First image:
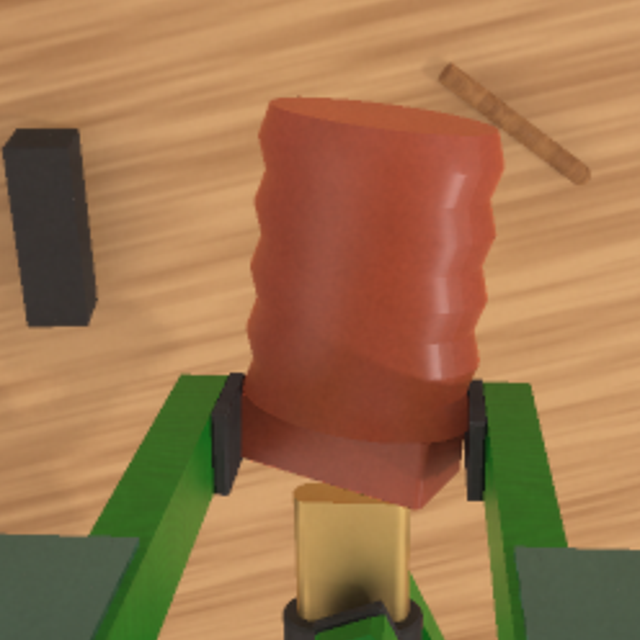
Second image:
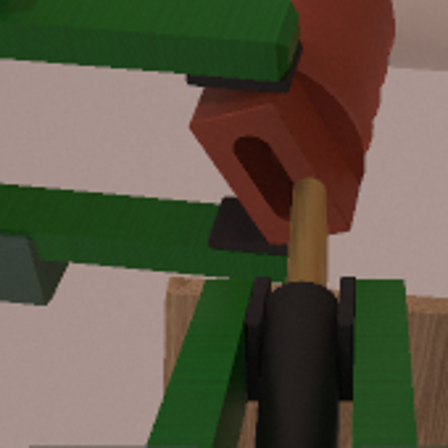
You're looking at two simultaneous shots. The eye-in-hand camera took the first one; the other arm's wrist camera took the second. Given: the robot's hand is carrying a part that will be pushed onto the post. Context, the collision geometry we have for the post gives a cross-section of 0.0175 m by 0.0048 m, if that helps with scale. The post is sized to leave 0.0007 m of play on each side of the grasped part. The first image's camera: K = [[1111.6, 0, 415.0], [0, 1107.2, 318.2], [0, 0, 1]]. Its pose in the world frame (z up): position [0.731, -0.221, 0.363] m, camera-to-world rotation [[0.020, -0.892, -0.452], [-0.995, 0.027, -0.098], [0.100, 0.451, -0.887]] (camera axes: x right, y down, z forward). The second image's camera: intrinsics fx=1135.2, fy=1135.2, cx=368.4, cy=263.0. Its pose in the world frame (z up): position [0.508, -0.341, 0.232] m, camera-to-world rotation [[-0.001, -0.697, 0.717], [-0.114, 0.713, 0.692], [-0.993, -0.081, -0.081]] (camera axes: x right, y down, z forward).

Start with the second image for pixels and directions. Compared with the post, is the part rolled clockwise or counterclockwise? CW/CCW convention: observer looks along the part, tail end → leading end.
Clockwise
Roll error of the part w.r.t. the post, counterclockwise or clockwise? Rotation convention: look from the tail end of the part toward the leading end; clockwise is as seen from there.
Clockwise
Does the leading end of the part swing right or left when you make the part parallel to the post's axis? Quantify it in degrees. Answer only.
Right, 8°
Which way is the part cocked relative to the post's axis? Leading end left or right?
Left
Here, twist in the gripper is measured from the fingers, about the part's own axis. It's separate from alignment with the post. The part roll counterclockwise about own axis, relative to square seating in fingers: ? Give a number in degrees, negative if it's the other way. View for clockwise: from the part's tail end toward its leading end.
-23
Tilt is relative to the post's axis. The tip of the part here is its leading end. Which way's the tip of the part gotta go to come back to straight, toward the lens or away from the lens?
Toward
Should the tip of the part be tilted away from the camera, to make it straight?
No
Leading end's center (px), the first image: (349, 463)
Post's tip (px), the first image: (352, 493)
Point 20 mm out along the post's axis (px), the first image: (351, 377)
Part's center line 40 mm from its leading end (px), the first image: (376, 182)
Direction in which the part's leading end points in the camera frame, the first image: [-0.10, 0.95, 0.31]
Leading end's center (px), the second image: (272, 180)
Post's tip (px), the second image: (311, 223)
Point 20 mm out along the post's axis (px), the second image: (315, 140)
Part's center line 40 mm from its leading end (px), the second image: (319, 23)
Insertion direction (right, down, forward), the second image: [0.00, 0.70, -0.72]
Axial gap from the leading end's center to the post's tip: 9.7 mm
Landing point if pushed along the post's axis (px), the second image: (268, 222)
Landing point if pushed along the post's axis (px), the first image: (350, 520)
